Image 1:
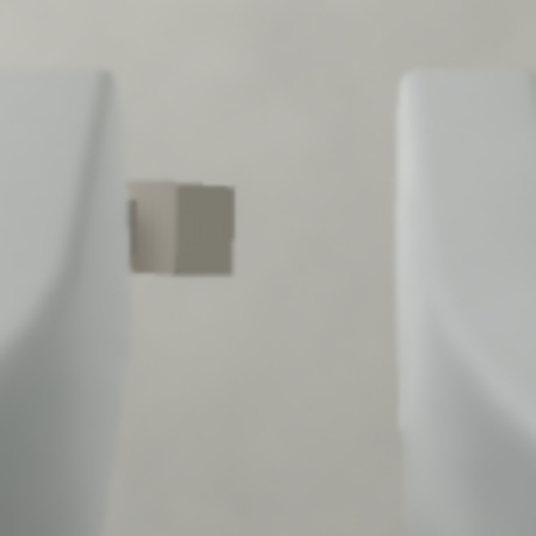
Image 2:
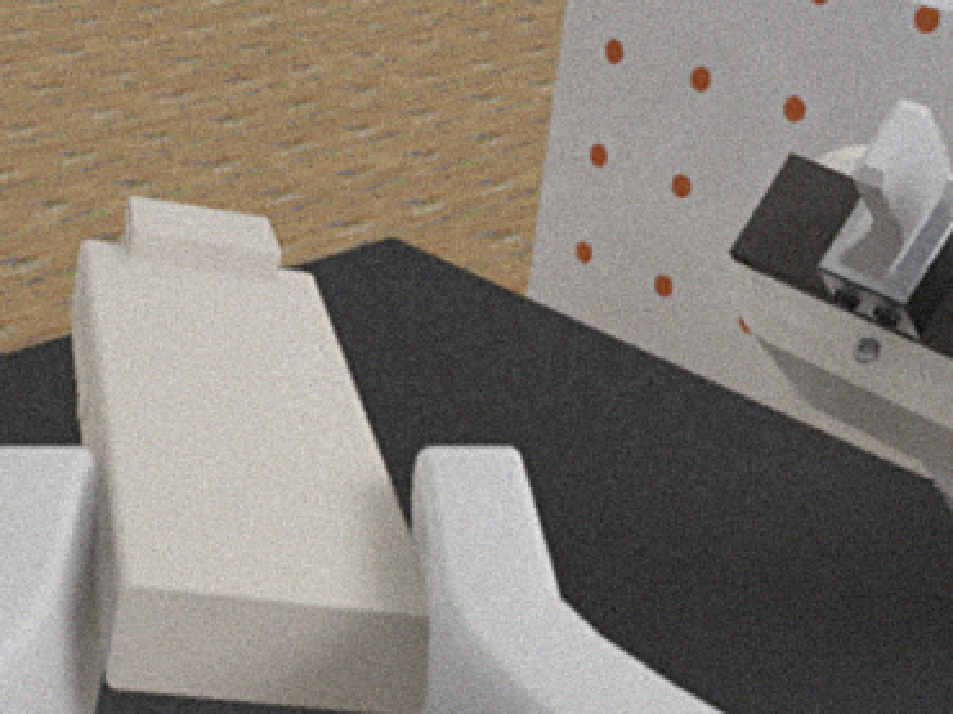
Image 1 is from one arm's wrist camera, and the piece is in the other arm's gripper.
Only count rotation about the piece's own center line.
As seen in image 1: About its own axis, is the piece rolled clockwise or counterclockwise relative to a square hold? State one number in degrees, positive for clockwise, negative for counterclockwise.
-12
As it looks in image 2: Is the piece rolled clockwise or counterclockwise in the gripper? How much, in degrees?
clockwise, 12°
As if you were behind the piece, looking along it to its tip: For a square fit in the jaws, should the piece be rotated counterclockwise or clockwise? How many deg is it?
counterclockwise, 12°
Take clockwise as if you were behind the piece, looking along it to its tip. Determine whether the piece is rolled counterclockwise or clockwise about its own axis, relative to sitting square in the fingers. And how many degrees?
clockwise, 12°
